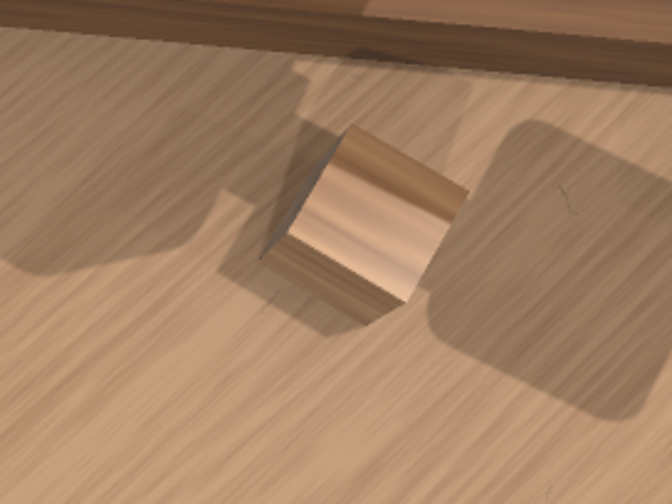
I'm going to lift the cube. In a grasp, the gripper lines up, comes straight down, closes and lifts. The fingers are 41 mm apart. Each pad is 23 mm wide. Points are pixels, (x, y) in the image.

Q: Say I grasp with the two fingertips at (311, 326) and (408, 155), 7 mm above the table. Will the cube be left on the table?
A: No.
